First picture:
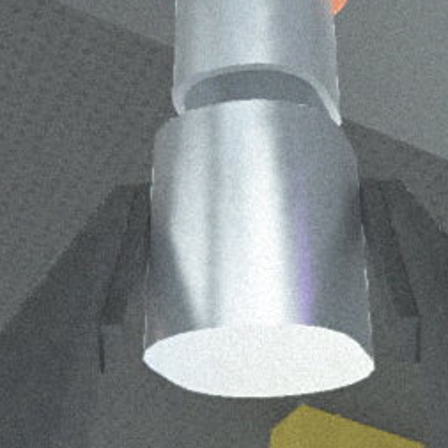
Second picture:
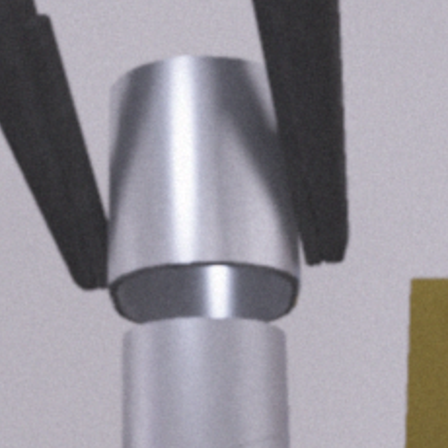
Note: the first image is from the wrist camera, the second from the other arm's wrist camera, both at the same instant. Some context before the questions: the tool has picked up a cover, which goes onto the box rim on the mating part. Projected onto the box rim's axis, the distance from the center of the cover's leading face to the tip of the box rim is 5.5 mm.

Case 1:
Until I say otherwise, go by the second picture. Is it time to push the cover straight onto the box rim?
Yes. It's lined up and straight, so push it straight on.

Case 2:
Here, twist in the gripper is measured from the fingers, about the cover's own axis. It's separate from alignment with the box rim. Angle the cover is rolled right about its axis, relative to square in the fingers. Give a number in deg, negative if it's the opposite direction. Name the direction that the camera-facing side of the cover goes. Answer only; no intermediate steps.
17.7
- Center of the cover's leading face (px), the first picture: (258, 153)
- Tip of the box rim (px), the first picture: (258, 112)
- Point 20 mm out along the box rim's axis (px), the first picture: (261, 272)
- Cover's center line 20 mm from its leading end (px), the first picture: (261, 321)
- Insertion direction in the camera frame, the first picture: [-0.03, -0.81, 0.58]
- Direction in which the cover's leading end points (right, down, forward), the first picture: [-0.04, -0.81, 0.59]
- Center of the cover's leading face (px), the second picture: (204, 300)
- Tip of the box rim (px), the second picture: (204, 345)
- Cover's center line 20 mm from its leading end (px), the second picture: (201, 143)
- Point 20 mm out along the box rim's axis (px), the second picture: (202, 185)
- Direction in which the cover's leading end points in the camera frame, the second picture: [0.02, 0.96, -0.28]
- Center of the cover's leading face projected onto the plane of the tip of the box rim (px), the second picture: (205, 345)
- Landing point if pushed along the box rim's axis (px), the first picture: (257, 112)

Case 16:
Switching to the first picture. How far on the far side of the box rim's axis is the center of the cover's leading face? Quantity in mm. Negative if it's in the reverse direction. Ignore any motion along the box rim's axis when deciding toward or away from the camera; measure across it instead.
0
